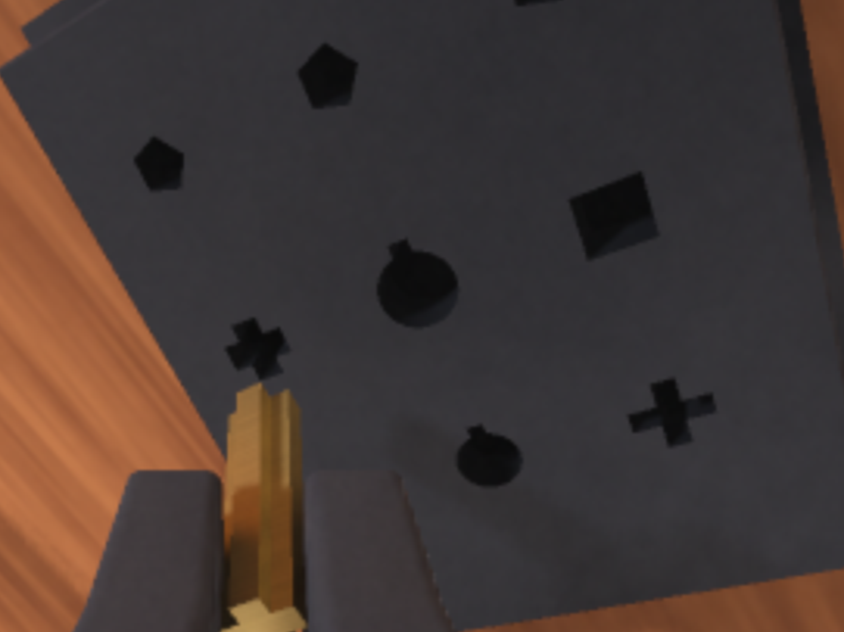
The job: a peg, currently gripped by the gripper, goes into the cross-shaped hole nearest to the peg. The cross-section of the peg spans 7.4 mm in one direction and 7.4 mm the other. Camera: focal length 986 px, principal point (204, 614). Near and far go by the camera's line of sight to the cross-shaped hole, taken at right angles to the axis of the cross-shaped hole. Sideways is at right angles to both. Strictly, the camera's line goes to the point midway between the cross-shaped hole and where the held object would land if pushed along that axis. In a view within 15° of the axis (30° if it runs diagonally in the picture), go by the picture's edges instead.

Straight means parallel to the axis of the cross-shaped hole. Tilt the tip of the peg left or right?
Right
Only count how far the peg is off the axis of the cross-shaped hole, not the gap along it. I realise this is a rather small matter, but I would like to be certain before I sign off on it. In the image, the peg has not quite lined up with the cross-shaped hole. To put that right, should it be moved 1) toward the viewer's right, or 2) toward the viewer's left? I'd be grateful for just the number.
2
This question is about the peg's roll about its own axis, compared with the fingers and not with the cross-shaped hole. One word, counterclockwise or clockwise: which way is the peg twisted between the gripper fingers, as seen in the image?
counterclockwise
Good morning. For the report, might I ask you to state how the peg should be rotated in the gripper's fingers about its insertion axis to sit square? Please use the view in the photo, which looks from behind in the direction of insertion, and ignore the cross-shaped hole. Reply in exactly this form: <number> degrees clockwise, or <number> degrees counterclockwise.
28 degrees clockwise
